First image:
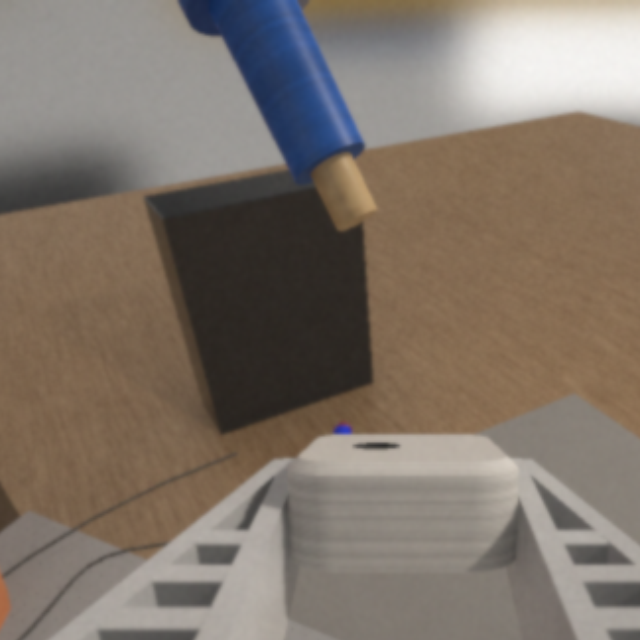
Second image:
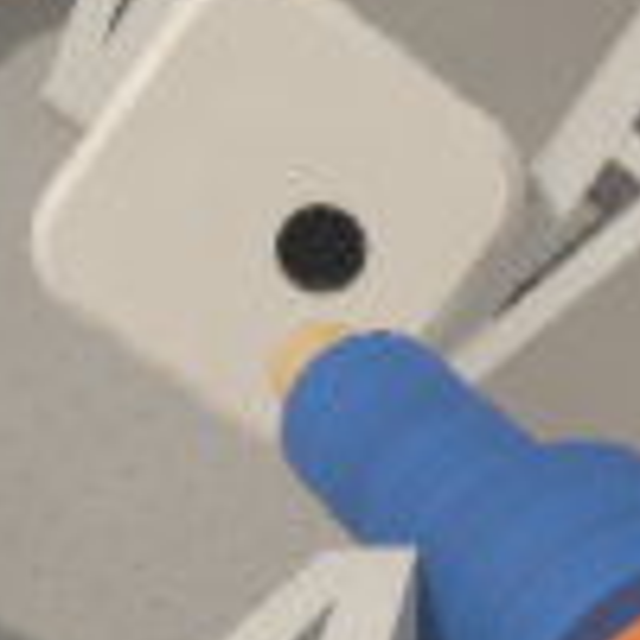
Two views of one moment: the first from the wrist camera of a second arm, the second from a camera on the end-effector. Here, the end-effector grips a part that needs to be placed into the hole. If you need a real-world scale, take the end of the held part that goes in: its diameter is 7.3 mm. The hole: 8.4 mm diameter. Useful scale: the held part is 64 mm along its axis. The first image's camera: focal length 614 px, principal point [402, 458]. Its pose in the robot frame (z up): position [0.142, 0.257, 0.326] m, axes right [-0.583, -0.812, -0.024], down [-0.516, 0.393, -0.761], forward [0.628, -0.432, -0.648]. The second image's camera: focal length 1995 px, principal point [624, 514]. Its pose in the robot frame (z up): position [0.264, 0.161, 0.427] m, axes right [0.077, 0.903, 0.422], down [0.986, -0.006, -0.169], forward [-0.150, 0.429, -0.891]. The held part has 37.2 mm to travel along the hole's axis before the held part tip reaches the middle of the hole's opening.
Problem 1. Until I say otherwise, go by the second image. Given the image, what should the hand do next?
Swing the part's back end 24 deg left and 12 deg toward the top of the picture, pivoting on its tip. Shift the part 0.09 cm left and 0.36 cm toward the top of the picture. Then push it straight in.
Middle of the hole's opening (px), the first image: [376, 445]
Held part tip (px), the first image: [358, 220]
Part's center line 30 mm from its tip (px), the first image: [267, 36]
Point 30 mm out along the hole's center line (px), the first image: [375, 263]
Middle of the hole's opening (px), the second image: [321, 249]
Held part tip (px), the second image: [315, 365]
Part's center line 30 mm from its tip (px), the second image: [499, 545]
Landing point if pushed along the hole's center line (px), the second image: [333, 288]
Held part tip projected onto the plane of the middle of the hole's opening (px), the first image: [360, 443]
